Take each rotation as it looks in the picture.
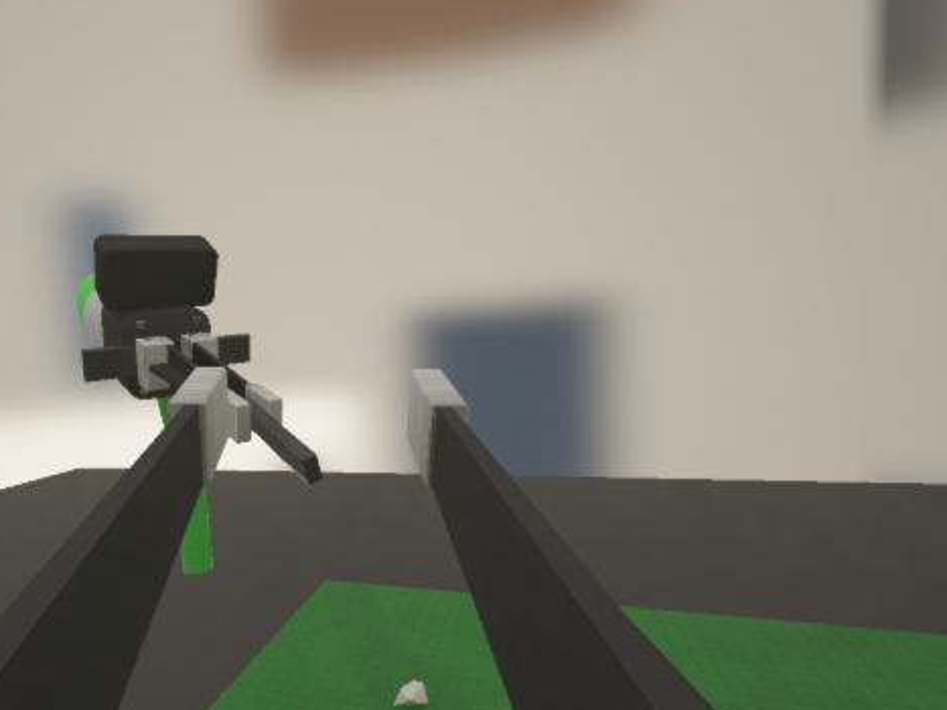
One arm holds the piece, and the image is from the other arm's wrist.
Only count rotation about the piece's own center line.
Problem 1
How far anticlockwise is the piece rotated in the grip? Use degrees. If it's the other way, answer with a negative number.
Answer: 15

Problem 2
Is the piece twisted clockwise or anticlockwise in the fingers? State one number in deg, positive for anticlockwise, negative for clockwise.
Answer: 15
